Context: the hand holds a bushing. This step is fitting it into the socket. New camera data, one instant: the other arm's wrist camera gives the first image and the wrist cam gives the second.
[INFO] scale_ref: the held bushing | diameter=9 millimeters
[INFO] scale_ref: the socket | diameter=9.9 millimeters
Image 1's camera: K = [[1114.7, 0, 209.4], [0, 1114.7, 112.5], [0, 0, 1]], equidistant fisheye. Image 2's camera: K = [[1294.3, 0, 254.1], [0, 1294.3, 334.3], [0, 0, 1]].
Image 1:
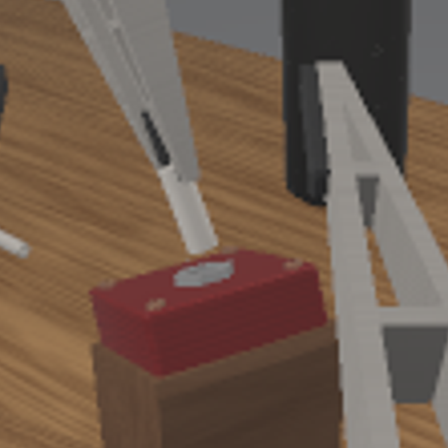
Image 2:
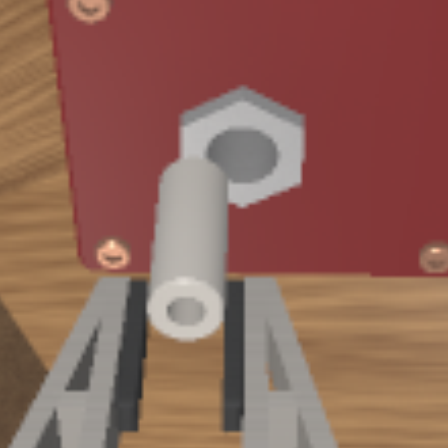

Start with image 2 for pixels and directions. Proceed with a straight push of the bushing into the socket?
No. Swing the bushing's rear end 8.7 degrees further from the camera, pivoting on its tip. Move the bushing 6.2 mm to the right. Then slide it straight in.
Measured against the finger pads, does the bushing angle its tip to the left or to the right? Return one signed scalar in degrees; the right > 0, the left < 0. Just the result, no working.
0.0
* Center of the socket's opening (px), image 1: (203, 269)
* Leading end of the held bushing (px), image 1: (203, 248)
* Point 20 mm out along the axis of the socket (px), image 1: (189, 204)
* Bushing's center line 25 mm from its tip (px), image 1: (173, 169)
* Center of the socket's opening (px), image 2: (242, 156)
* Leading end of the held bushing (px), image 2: (194, 186)
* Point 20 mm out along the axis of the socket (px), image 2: (240, 260)
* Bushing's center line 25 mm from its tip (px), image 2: (186, 304)
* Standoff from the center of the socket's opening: 7.2 mm
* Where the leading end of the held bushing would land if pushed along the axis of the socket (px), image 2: (196, 151)
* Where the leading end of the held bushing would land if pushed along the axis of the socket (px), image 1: (208, 272)
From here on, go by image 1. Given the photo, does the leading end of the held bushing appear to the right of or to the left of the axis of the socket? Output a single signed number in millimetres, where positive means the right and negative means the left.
1.4
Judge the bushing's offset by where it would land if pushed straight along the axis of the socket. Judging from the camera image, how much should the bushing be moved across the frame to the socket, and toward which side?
1.4 mm toward the left
